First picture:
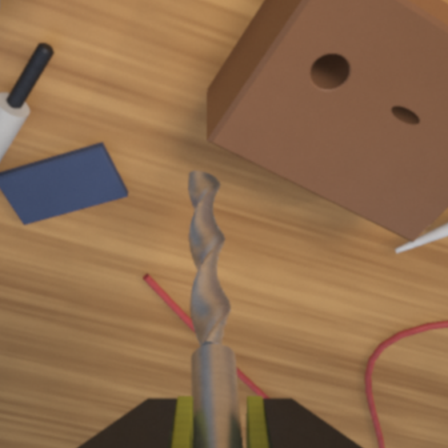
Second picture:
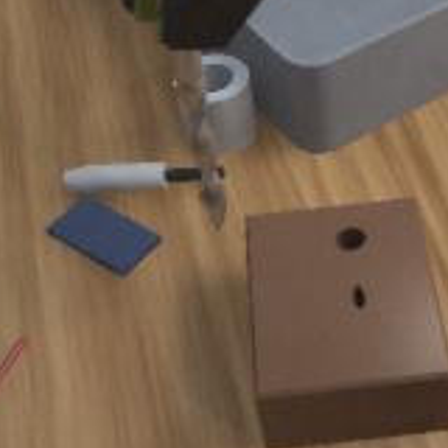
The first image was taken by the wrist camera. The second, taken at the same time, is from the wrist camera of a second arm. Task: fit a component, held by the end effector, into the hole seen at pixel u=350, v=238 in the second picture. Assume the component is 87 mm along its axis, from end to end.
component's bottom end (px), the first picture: [203, 178]
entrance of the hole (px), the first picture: [330, 72]
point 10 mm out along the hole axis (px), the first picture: [337, 96]
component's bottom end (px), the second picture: [216, 220]
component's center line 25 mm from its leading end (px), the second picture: [203, 150]
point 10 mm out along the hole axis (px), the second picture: [348, 211]
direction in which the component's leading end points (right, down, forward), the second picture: [0.03, 0.61, 0.79]
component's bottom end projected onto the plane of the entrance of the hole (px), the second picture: [218, 225]
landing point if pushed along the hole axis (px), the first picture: [204, 172]

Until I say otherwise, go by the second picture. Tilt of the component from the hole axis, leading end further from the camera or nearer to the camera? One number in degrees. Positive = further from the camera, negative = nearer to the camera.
+2

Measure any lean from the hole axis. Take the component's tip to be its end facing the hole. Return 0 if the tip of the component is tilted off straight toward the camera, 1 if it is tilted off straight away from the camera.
1

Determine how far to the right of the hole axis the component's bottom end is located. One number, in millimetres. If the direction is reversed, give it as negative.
-33.0

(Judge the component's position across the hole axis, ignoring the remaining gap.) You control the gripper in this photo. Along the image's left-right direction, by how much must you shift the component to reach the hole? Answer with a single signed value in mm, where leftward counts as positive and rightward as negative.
-33.0 mm

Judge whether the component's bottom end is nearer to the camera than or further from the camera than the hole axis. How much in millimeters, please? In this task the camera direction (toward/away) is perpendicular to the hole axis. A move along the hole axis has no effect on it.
10.8 mm further

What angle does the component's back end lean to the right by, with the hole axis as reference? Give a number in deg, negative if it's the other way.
+1

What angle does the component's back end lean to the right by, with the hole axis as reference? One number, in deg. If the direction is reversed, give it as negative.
+1

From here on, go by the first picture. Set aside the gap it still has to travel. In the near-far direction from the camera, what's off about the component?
It's too far from the camera.

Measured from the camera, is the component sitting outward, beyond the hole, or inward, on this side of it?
Outward
